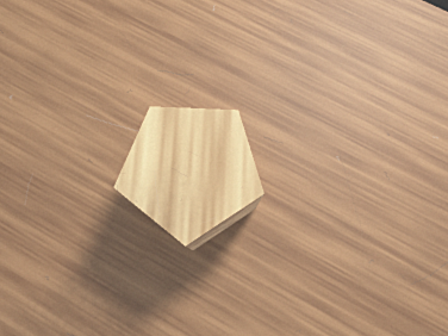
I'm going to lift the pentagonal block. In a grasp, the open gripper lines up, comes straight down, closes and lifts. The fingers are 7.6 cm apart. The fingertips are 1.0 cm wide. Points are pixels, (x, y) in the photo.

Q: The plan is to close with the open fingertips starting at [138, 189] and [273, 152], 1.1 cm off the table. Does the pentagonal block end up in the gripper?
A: No.
